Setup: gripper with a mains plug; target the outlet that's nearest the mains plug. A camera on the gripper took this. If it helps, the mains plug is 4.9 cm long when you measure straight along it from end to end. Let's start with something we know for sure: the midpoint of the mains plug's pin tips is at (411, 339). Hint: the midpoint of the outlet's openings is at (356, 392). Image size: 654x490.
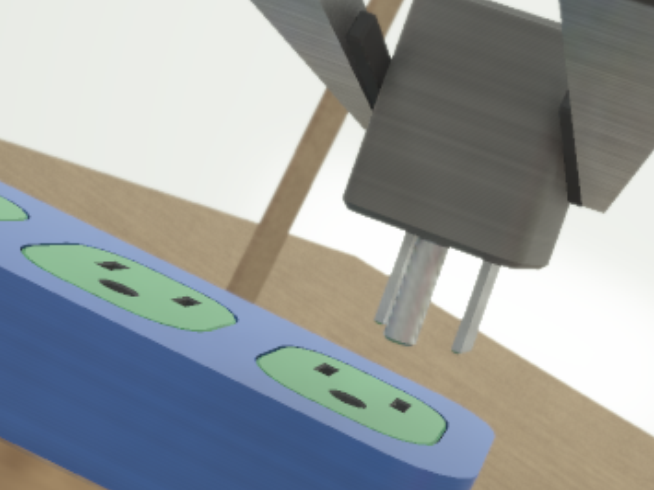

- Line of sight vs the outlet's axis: 77°
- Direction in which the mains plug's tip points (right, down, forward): [-0.33, 0.94, -0.02]
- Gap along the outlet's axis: 11.3 mm
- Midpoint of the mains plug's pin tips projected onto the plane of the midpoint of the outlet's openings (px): (377, 409)
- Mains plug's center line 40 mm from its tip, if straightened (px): (530, 95)

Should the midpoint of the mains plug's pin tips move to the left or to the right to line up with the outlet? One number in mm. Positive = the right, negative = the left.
-3.9

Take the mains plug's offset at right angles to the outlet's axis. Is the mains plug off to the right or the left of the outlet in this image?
The right

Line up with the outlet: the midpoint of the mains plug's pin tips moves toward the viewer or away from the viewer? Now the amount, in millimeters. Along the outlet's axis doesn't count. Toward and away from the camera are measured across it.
Away, 4.3 mm

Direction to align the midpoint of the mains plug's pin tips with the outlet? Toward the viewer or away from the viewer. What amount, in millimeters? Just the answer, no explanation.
Away, 4.3 mm

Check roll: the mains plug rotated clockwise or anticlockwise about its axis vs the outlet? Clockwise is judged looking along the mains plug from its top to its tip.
Clockwise
